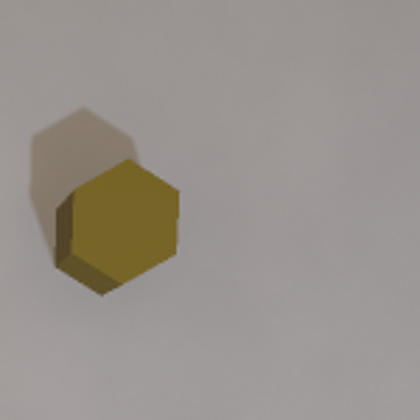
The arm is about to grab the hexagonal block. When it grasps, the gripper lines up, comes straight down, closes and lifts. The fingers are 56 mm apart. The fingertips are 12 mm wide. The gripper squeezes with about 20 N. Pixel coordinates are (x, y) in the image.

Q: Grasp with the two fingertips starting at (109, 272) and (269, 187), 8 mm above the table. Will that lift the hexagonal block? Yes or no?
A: No
